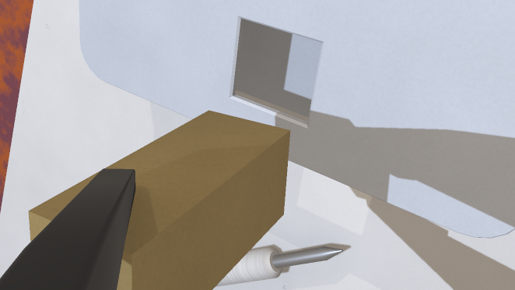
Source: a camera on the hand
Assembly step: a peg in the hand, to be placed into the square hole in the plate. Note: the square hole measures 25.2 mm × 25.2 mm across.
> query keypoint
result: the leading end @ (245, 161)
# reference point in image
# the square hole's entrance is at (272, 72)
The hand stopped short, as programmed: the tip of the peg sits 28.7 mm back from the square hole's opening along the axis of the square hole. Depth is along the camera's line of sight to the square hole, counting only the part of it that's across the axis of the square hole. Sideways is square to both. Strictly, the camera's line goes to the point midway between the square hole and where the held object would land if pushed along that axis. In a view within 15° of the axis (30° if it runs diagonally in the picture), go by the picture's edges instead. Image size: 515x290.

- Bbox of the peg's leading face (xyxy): [206, 110, 290, 214]
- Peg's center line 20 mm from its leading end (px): (203, 194)
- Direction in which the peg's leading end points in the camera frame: [0.54, -0.25, 0.81]
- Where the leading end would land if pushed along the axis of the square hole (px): (297, 117)
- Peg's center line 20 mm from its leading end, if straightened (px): (199, 200)
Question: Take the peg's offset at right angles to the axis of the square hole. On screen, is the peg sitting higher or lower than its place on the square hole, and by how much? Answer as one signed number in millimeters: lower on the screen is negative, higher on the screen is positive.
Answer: -14.6 mm
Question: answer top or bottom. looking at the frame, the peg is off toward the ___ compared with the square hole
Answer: bottom
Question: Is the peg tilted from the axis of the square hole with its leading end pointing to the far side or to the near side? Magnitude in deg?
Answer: 6° to the far side
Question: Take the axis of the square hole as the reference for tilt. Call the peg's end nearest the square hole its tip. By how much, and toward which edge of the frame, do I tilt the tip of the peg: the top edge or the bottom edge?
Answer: 2° toward the top edge
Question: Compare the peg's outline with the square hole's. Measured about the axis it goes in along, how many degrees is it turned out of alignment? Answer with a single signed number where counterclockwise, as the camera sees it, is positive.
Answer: +7 degrees
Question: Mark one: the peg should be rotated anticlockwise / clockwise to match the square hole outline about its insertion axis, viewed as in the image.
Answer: clockwise
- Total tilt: 6°
